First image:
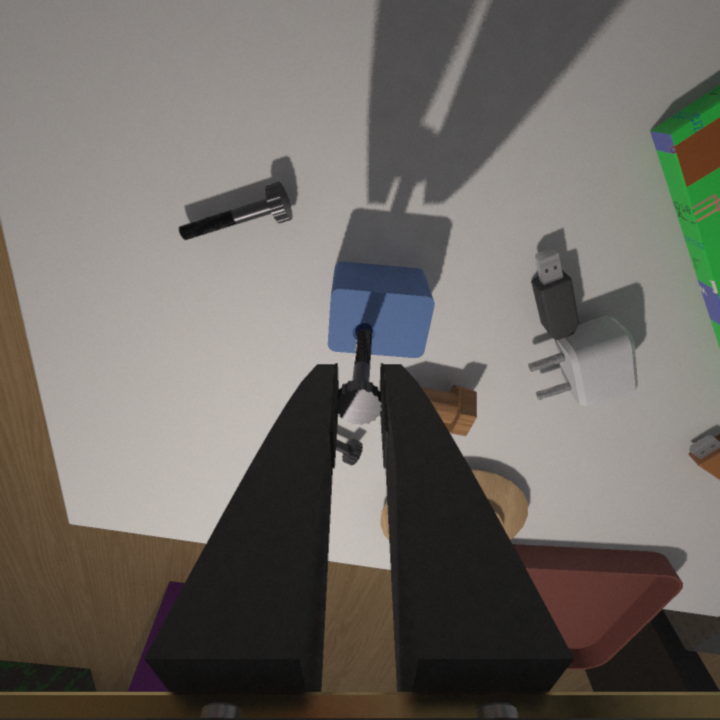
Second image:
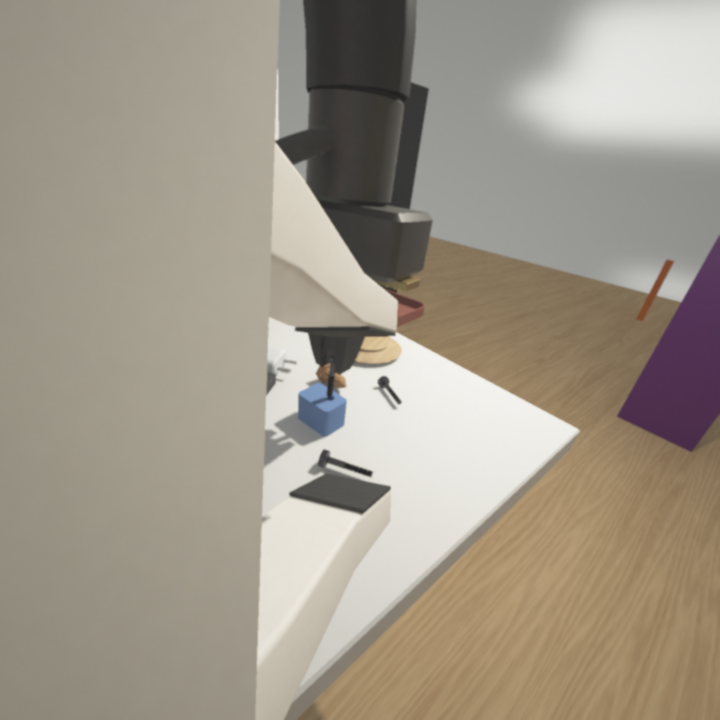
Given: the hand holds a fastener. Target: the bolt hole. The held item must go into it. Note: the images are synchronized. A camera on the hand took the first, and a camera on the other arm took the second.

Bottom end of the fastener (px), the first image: (364, 335)
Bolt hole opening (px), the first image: (364, 332)
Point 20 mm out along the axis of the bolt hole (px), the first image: (364, 360)
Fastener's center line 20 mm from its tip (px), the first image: (362, 363)
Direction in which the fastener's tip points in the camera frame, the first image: [0.06, -0.56, 0.83]
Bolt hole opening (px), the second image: (329, 397)
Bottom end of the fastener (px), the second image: (329, 395)
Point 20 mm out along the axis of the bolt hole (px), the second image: (331, 379)
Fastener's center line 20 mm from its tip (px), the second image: (331, 377)
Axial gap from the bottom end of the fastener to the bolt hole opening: 3.1 mm
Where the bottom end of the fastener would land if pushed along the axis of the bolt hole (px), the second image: (329, 397)
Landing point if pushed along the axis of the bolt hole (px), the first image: (364, 331)

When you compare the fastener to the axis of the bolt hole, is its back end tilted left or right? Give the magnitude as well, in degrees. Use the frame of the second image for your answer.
2° right

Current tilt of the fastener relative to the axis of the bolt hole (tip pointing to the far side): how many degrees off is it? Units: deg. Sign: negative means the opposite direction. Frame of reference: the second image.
2

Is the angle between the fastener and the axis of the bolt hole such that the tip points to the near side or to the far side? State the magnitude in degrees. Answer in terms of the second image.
2° to the far side

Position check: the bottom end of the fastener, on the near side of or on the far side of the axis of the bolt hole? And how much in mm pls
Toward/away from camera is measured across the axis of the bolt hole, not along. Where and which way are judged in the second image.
0.3 mm to the near side

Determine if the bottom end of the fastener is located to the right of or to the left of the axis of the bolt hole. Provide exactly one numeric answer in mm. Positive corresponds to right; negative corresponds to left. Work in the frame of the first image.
0.3
